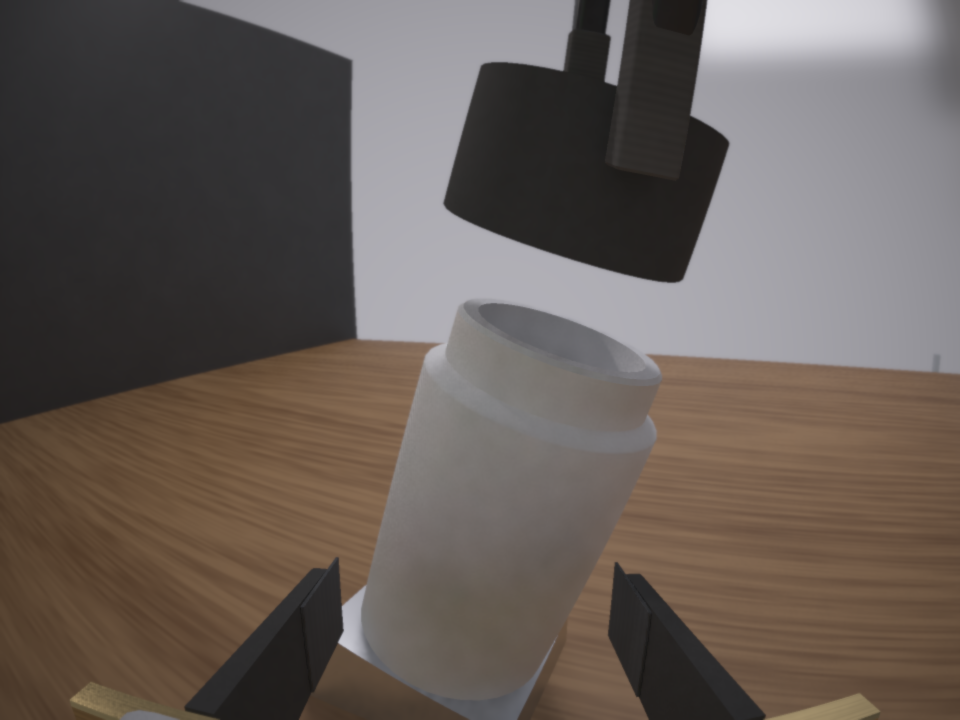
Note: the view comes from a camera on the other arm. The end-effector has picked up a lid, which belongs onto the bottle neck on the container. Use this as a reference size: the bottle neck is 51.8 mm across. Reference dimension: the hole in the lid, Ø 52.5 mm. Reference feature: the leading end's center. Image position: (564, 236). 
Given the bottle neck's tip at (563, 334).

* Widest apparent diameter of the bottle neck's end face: 207 px
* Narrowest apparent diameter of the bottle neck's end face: 44 px
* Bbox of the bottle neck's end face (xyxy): [463, 298, 659, 379]
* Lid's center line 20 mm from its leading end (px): (591, 151)
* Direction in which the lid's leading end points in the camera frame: [-0.26, 0.88, 0.38]
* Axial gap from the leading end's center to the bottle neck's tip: 22.5 mm
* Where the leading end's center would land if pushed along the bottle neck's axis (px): (533, 329)

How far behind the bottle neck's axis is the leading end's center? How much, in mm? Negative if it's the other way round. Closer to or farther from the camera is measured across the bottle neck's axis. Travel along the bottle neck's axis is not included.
-5.0

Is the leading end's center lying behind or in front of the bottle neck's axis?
In front

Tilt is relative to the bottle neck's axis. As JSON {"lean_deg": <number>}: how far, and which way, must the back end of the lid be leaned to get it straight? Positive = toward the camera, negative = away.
{"lean_deg": -5}

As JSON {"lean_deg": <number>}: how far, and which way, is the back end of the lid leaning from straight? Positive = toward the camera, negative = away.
{"lean_deg": 5}

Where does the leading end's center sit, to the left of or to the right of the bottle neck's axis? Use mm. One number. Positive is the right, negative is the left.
-6.9

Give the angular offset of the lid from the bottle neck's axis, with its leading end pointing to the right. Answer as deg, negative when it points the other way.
1
